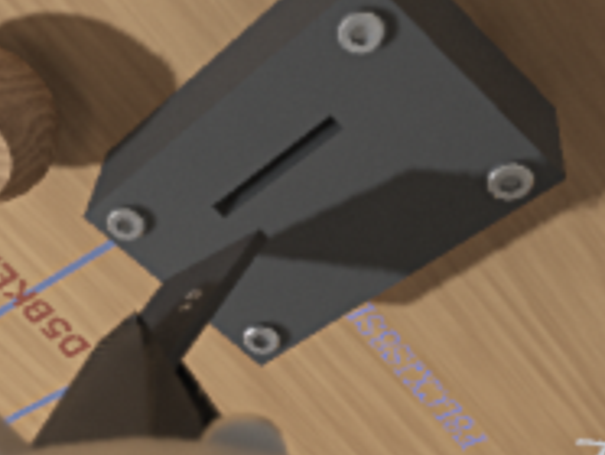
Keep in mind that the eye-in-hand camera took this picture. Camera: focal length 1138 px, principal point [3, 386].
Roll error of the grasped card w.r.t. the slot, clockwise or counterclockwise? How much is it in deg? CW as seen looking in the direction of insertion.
0.0°
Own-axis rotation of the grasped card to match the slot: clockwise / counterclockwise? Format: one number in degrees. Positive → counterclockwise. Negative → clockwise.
0.0
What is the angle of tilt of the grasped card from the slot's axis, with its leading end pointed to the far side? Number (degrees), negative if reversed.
-7.8
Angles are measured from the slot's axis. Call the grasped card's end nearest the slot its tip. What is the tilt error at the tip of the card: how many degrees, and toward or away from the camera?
7.8° toward the camera
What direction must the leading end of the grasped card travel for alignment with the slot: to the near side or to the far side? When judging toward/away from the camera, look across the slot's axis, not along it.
Near side
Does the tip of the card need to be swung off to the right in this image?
No.
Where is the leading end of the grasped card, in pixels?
[214, 259]
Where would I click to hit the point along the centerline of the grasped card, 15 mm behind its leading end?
[168, 320]
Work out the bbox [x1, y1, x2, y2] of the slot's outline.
[211, 114, 344, 218]
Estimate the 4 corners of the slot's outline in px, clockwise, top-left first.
[211, 206], [330, 114], [344, 128], [224, 218]
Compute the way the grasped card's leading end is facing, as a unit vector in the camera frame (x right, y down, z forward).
[0.55, -0.67, 0.50]
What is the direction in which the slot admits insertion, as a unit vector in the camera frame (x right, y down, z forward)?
[0.26, -0.68, 0.69]
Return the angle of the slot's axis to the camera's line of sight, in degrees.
32.9°
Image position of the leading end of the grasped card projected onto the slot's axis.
[266, 218]
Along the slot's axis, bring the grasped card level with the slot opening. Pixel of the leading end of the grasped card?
[225, 209]
